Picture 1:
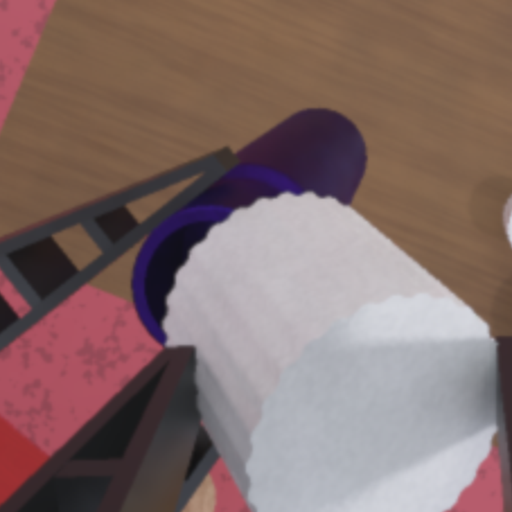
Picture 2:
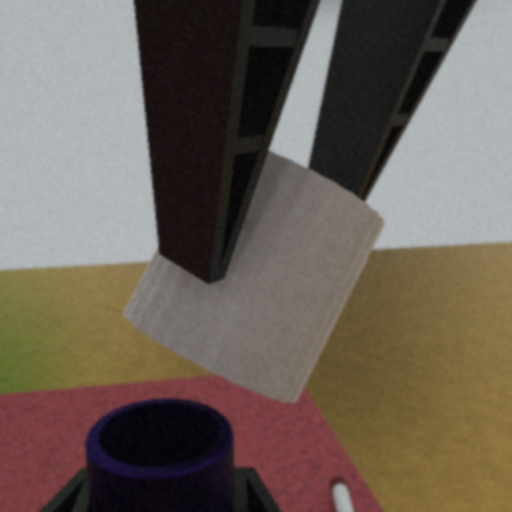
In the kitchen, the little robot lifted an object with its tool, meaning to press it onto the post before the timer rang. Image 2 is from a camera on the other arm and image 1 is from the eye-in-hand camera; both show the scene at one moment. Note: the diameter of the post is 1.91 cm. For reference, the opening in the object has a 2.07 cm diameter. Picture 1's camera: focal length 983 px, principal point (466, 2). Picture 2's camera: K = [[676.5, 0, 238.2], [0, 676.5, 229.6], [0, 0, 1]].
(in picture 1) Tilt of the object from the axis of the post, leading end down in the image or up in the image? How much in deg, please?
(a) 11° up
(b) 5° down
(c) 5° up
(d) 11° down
a
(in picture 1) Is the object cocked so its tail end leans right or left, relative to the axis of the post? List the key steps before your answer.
Leading end at (280, 302)
20 mm back along its center line: (353, 391)
If it were straight, that would be at (246, 364)
The difference has a component of 102.9 px right
At about 10.38 px/mm, that's 102.9 / 10.38 = 9.9 mm
Its tail end leans asin(9.9 / 20) = 30° that way, so its leading end points left
Answer: right
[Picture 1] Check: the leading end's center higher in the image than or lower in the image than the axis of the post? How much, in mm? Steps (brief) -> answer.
Leading end at (280, 302), post at (208, 284)
Gap along the axis ≈ 7.2 mm
Pushed straight on, it lands at (289, 285)
Its miss has a component of 1.9 px down in the image
Scale that way ≈ 8.18 px/mm
Offset = 1.9 / 8.18 = 0.2 mm
Answer: 0.2 mm lower
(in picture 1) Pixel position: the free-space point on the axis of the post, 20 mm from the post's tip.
(162, 338)
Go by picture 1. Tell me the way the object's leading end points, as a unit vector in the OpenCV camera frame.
[-0.52, -0.18, 0.84]
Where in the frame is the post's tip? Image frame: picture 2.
(160, 432)
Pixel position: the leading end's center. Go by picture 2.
(210, 355)
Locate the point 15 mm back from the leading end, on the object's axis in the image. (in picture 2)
(259, 258)
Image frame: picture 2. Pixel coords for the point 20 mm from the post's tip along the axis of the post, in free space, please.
(154, 285)
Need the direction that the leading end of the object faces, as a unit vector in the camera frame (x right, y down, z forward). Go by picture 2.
[-0.45, 0.89, -0.06]
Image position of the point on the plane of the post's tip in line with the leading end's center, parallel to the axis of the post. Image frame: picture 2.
(210, 403)
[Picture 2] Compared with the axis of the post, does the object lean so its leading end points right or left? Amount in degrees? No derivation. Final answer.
29° left
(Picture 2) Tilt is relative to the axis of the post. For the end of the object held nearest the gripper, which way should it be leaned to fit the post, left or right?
left
